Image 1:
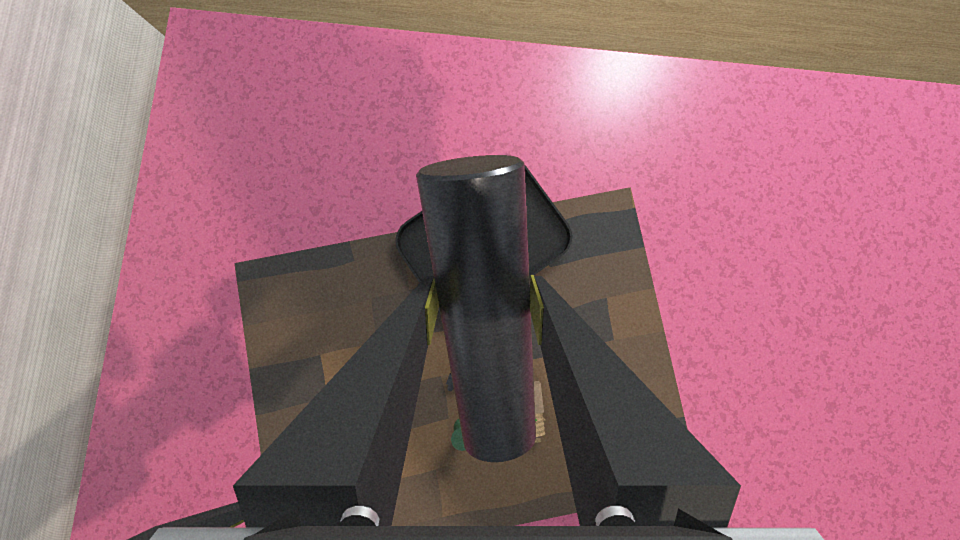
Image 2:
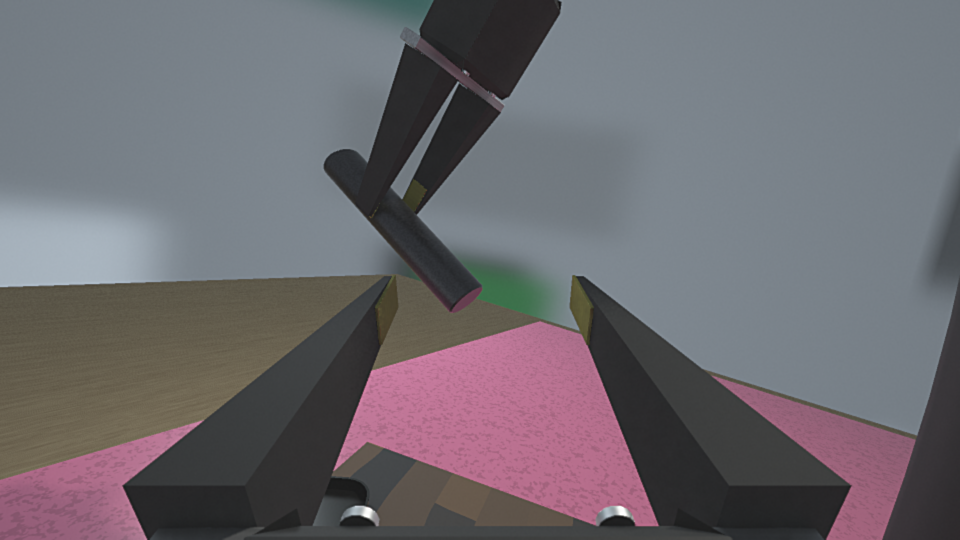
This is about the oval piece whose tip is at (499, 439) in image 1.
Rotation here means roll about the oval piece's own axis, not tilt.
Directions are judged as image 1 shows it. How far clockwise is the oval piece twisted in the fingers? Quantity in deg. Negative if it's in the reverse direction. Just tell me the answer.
-5.8
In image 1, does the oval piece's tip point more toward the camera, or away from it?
Away
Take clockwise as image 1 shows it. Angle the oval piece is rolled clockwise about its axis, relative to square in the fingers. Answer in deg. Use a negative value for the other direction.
-5.8
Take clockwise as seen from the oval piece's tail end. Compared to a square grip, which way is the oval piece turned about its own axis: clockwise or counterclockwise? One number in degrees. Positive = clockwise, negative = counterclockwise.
-5.8
